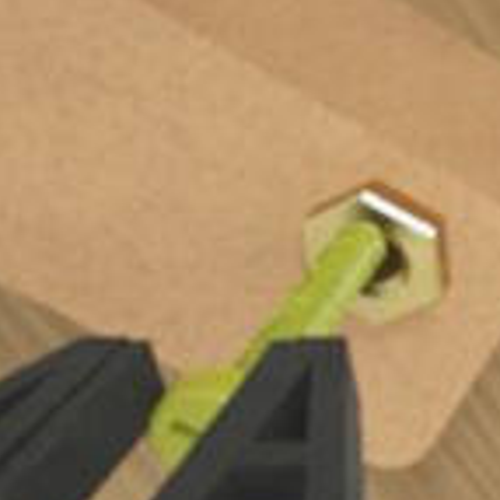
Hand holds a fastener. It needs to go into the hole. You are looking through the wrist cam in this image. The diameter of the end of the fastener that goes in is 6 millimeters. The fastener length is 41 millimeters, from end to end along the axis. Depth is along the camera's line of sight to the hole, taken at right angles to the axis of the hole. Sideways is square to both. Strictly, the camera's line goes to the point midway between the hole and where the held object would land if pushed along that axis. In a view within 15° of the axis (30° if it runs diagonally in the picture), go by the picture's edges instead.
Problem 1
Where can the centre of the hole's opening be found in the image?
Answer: (370, 263)

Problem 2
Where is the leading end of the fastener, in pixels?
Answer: (361, 242)

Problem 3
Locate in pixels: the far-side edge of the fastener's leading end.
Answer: (349, 258)

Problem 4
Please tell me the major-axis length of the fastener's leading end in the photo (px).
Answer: 51 px

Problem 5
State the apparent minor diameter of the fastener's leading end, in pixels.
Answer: 40 px

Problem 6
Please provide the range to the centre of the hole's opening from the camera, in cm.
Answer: 16.0 cm

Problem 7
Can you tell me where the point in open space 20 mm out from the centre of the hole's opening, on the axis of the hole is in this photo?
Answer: (308, 350)

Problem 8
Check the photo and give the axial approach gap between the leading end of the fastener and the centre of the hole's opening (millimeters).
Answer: 1.4 mm

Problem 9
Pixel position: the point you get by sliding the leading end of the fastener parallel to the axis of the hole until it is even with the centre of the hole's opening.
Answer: (365, 237)

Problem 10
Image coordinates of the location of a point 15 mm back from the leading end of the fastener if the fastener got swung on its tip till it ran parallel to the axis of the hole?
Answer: (314, 304)

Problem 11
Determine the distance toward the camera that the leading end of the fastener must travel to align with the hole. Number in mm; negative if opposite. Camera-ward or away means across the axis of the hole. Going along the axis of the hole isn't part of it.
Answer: -2.8

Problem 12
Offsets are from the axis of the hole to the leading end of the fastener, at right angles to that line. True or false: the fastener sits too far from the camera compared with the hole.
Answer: False

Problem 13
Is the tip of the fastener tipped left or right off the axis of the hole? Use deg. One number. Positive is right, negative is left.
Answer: 0
